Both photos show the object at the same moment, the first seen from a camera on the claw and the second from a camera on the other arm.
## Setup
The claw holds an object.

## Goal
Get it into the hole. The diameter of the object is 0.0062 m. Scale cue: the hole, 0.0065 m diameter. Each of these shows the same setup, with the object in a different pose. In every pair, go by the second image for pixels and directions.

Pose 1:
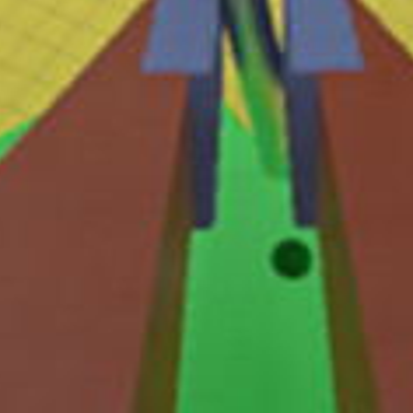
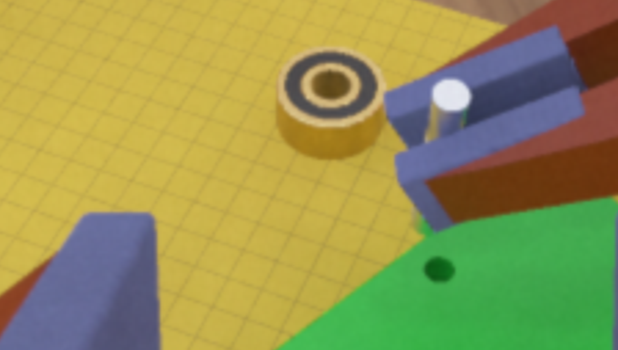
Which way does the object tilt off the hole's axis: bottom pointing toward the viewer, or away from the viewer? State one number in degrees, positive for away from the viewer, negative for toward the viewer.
+9

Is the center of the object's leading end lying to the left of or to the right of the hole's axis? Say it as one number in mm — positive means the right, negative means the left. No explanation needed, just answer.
-3.7

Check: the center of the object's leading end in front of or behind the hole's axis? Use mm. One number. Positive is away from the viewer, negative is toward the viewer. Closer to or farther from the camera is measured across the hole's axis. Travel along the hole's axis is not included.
-2.6
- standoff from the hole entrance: 18.7 mm

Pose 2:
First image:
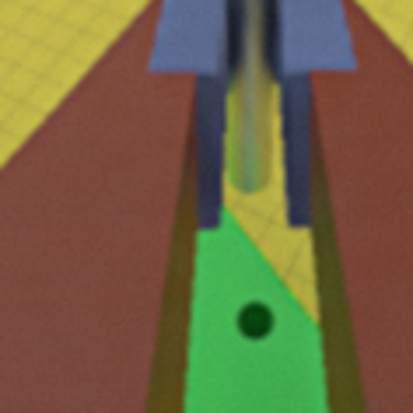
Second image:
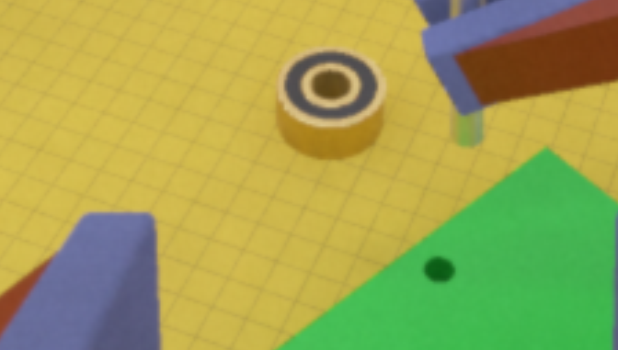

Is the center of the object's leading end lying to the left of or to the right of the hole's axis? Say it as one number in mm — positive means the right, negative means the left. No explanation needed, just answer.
+1.8

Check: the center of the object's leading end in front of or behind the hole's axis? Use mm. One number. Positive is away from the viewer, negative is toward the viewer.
-0.3
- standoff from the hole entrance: 43.3 mm

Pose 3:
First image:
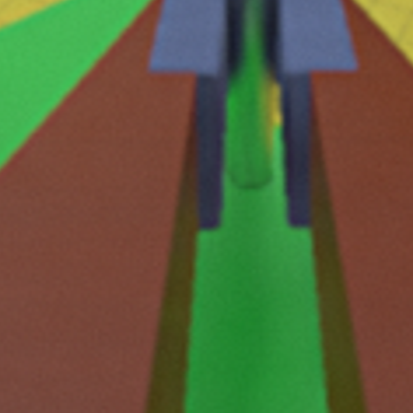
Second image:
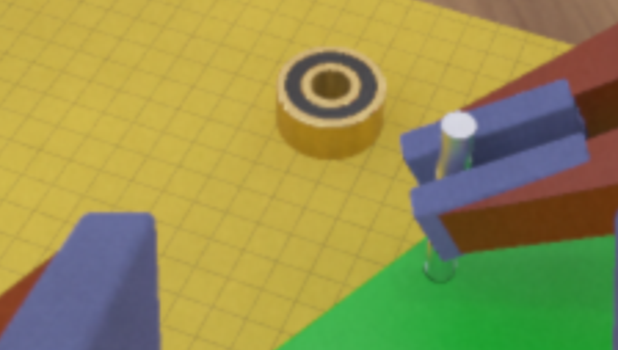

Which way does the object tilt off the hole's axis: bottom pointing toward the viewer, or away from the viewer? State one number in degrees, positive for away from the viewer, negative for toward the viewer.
0

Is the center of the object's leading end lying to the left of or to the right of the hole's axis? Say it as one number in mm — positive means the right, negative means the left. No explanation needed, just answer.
+0.1

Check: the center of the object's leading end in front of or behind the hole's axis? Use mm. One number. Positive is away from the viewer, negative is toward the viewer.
0.0
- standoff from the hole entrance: 0.3 mm

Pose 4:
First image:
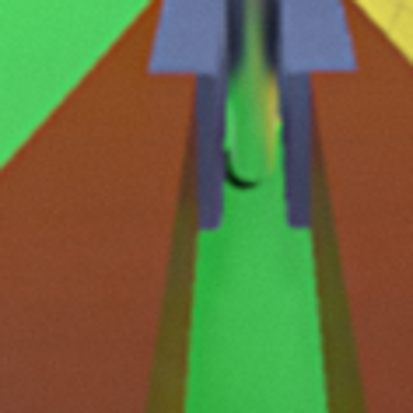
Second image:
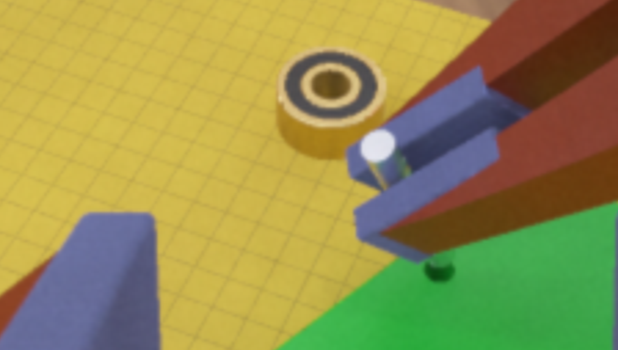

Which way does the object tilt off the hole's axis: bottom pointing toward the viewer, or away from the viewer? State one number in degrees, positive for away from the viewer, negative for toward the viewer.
+12

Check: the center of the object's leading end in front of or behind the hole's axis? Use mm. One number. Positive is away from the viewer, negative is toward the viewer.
+1.1
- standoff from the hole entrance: 4.1 mm

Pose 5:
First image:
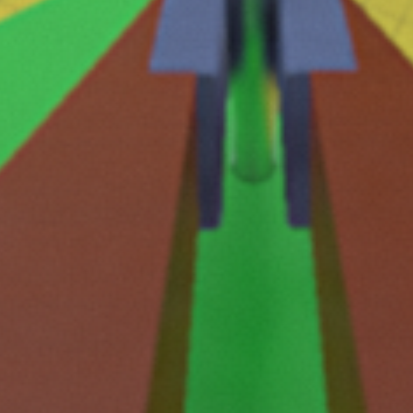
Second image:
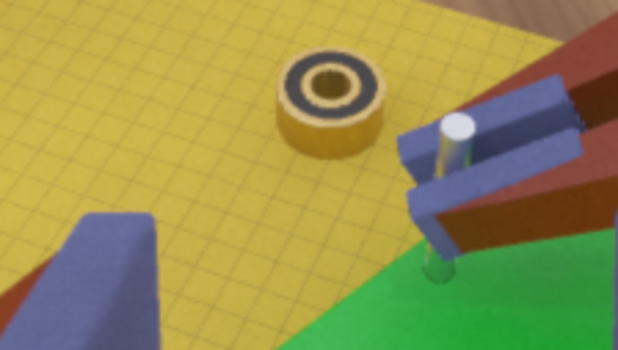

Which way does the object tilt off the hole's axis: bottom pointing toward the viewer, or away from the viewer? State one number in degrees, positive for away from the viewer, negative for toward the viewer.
0

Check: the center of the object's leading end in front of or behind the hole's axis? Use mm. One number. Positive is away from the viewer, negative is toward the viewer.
0.0
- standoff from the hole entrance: 0.2 mm
